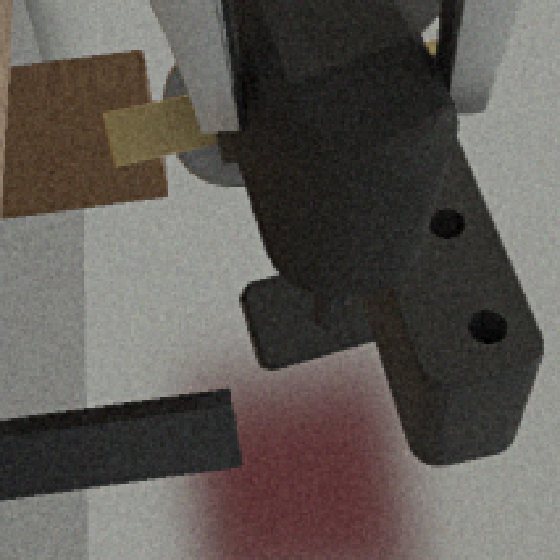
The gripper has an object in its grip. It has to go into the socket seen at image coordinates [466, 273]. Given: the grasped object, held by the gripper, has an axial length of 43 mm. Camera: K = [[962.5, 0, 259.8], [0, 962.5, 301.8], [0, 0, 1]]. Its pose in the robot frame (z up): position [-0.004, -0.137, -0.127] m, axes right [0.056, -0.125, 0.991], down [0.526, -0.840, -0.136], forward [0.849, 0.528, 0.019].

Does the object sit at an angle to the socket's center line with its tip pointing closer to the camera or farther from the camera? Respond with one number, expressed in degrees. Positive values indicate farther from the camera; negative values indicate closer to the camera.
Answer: -1
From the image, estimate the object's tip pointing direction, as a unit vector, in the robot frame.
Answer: [0.99, 0.01, -0.10]
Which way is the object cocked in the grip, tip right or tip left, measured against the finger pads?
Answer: Left
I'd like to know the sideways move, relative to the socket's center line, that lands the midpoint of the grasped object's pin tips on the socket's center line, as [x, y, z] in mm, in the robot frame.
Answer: [-0.8, -2.9, 23.3]
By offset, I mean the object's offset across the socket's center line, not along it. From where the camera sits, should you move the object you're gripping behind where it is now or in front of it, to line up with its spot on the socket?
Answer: Behind
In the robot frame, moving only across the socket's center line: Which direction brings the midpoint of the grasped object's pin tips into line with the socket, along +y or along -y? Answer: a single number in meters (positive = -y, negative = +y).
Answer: +0.0029
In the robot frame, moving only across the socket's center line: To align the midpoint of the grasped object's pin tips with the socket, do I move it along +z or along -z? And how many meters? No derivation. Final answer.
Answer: +z, 0.0233 m
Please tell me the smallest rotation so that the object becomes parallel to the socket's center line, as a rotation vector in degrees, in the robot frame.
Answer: [0, -8, -1]
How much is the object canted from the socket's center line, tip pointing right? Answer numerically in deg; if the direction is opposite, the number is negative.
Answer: -8
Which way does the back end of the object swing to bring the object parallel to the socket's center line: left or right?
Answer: Left
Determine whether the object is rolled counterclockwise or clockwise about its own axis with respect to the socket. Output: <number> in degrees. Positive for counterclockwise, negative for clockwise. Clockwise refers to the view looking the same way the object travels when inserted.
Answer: +2
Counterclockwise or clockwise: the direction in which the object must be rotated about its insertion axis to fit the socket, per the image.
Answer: clockwise
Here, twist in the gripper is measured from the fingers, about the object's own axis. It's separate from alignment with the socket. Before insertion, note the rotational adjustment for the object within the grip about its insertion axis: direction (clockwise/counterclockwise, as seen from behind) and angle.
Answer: Clockwise, 14°
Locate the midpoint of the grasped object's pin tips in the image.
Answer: [307, 263]
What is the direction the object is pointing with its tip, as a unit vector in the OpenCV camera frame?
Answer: [-0.05, 0.53, 0.85]
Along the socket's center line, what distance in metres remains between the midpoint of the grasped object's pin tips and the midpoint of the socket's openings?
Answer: 0.0048 m
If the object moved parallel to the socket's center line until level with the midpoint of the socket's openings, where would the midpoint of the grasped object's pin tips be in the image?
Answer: [309, 281]
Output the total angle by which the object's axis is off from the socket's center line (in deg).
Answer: 8°
